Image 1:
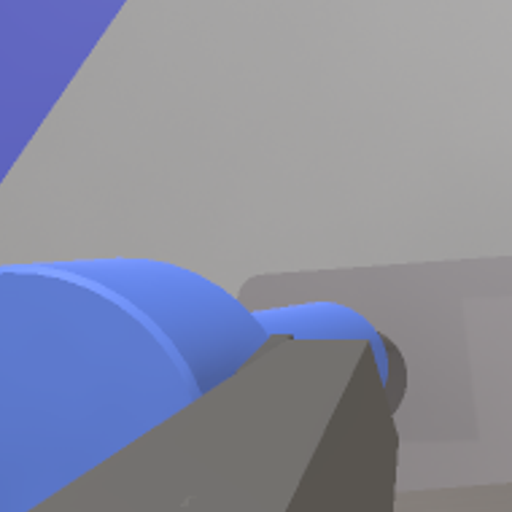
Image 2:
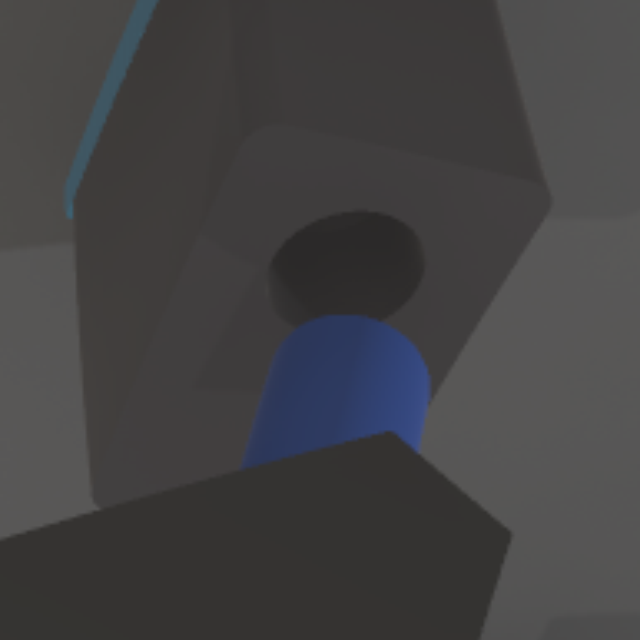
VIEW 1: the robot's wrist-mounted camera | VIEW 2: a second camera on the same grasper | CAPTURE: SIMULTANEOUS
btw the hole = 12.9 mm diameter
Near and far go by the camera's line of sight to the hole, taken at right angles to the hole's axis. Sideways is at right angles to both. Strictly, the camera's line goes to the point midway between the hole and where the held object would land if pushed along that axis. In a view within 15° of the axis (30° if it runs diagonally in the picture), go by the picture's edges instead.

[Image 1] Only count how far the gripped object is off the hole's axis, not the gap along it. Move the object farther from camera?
Yes

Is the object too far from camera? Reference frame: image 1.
No
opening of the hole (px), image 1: (349, 381)
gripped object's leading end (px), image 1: (327, 362)
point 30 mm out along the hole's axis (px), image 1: (192, 308)
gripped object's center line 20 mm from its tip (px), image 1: (215, 390)
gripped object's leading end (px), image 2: (349, 384)
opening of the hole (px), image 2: (345, 274)
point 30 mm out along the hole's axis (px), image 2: (411, 583)
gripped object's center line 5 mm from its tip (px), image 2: (338, 426)
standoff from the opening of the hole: 9.7 mm
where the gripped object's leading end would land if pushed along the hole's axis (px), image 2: (332, 294)
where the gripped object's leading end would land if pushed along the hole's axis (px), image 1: (368, 381)
